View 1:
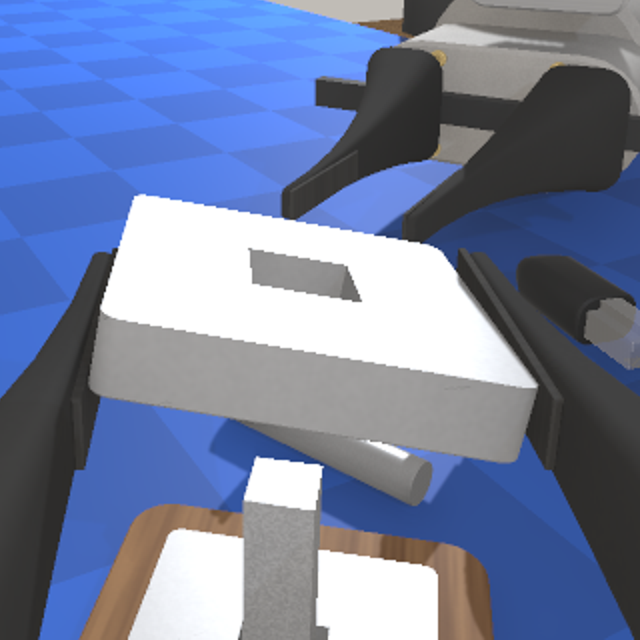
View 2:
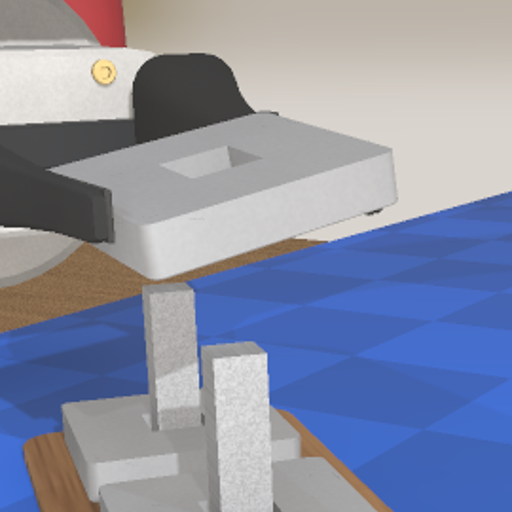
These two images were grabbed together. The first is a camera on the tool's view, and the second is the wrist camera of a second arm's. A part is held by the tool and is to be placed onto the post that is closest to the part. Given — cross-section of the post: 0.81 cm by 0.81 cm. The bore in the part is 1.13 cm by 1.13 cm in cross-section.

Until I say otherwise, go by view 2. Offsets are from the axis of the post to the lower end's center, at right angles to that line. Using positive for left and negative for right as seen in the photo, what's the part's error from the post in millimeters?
+1.0 mm
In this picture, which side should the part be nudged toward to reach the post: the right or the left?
It should be nudged toward the right.
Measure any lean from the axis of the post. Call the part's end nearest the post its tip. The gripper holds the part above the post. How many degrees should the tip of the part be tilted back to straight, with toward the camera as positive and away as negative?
+9°
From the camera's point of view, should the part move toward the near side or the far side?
Toward the near side.
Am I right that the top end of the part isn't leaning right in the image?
Yes
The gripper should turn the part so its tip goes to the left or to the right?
So the tip goes to the left.
